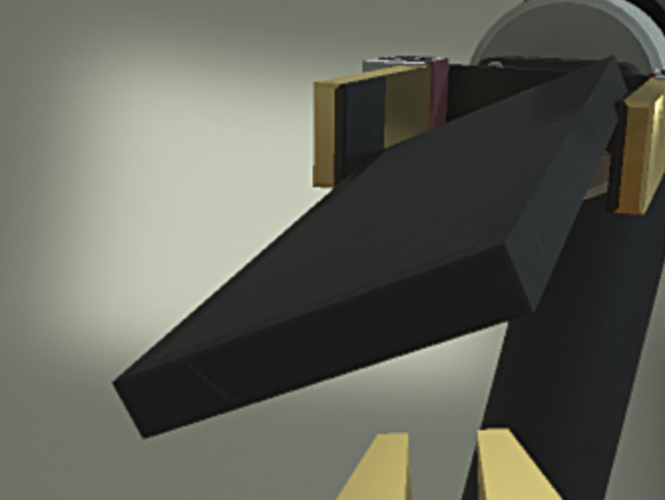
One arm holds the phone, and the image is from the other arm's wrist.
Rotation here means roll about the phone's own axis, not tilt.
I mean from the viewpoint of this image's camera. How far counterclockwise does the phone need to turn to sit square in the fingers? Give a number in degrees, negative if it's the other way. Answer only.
-25
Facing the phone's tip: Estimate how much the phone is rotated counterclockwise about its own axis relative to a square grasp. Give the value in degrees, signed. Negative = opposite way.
25
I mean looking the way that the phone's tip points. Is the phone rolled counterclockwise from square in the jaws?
no
